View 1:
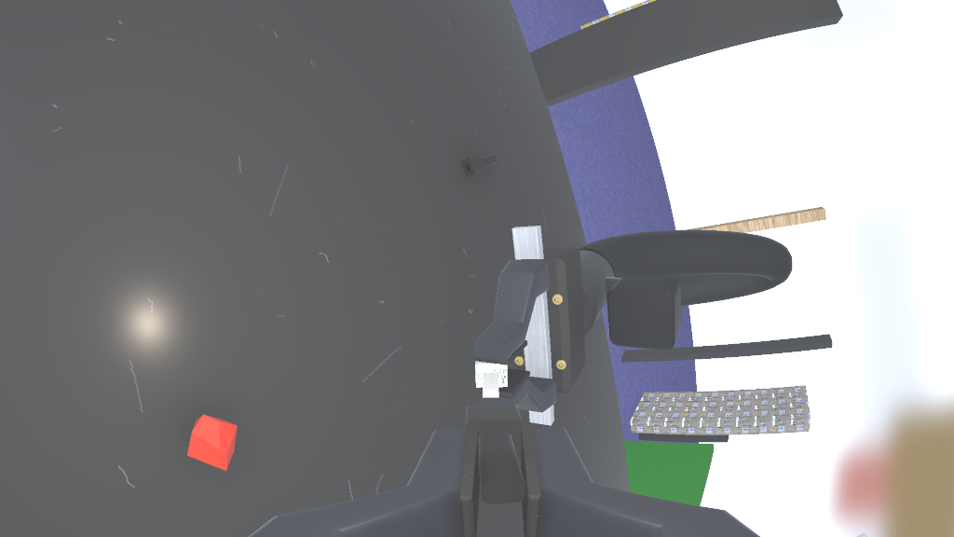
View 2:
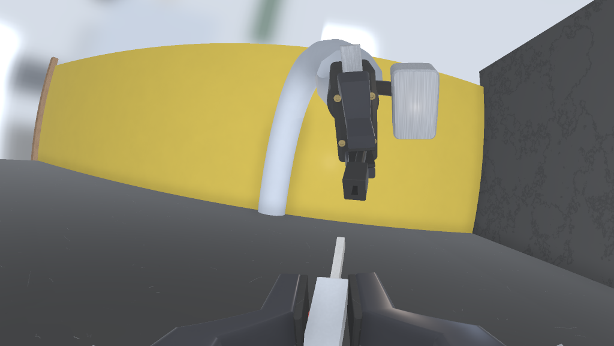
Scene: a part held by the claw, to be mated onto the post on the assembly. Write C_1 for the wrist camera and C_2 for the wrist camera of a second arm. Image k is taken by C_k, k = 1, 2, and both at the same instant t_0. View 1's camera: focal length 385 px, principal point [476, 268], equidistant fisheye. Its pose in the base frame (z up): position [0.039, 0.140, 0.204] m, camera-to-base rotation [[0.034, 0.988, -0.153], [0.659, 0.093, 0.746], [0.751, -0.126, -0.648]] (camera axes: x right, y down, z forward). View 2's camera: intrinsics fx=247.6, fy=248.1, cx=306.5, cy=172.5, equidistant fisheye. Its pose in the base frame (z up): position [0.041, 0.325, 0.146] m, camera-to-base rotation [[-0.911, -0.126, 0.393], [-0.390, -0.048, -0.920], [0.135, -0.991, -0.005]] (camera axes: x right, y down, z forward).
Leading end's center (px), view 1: [491, 422]
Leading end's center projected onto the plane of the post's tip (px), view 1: [493, 386]
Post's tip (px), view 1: [490, 394]

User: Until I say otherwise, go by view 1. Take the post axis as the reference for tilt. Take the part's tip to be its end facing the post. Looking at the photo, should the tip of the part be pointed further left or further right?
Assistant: It should be pointed further right.
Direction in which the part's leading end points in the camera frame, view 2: [-0.28, 0.64, -0.72]
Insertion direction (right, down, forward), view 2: [-0.21, 0.58, -0.78]
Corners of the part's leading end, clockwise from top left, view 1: [466, 405], [516, 403], [516, 439], [467, 441]

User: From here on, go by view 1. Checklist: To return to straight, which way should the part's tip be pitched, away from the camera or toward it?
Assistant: The tip should be pitched 5° toward the camera.

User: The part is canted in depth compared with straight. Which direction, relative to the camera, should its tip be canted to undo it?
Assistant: Toward the camera
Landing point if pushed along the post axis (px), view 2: [349, 239]
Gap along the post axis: 28 mm

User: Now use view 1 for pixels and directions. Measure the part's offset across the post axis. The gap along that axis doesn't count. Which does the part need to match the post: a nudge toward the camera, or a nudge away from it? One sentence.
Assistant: It needs a nudge away from the camera.

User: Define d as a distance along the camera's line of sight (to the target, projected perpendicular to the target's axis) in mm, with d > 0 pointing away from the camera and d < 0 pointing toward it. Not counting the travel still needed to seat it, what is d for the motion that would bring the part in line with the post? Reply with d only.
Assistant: 3
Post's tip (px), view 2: [341, 240]
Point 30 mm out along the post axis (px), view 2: [348, 189]

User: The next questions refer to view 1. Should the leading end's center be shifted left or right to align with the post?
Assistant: Left

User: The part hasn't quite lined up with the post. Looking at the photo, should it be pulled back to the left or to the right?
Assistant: It should be pulled back to the left.
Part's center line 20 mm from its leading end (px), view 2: [359, 163]
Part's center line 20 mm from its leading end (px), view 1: [496, 454]
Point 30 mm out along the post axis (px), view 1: [488, 435]
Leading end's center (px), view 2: [354, 190]
